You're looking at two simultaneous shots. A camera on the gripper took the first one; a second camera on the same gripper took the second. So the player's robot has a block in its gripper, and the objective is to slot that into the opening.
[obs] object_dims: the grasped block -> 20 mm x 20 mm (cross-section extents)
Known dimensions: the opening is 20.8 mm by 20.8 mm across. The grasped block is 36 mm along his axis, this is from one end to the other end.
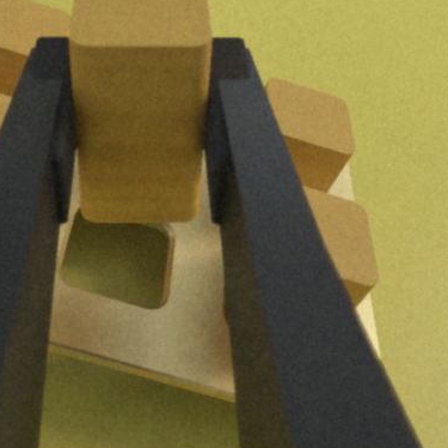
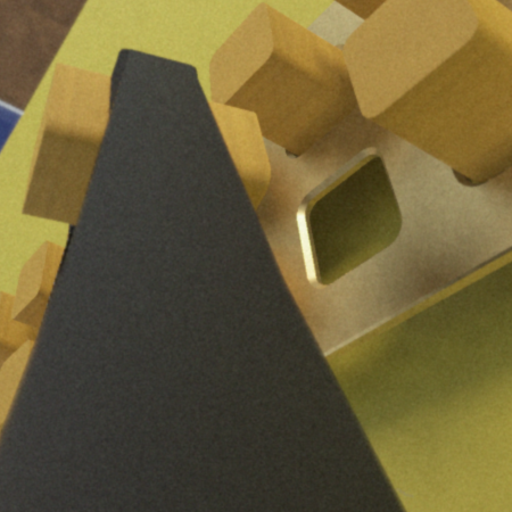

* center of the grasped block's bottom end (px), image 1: (140, 179)
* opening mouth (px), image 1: (118, 250)
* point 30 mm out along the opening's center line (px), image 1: (162, 146)
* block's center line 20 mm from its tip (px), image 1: (140, 90)
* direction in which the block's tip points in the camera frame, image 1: [0.00, 0.81, 0.59]
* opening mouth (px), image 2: (344, 216)
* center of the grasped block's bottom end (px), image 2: (240, 183)
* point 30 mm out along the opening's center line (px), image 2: (215, 151)
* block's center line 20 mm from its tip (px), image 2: (129, 157)
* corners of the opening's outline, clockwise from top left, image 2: (298, 204), (374, 145), (401, 232), (314, 289)
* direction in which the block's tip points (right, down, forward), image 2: [0.96, 0.23, 0.17]
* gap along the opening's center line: 23.4 mm
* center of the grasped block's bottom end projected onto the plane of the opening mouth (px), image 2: (339, 233)
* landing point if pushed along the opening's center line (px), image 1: (107, 258)
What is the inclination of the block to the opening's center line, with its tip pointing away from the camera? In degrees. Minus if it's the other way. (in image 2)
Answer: -9
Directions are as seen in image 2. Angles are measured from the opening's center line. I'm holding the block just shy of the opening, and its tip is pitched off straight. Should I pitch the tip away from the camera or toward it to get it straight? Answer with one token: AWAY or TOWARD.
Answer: AWAY
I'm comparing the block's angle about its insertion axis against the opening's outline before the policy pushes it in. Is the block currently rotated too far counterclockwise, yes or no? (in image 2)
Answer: Yes.
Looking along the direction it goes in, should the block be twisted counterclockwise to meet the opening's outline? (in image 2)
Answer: No.
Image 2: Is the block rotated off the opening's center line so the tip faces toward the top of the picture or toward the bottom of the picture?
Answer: up
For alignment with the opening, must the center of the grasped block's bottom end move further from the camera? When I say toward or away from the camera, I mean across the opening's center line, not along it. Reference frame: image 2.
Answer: yes
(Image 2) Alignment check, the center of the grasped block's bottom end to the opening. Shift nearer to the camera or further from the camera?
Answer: further
